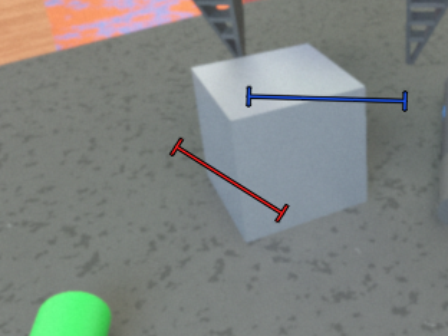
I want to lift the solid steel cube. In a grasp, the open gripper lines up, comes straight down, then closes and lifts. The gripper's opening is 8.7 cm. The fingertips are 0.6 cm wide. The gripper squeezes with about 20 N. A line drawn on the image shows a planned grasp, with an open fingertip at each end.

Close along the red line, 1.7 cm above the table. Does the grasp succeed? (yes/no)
no
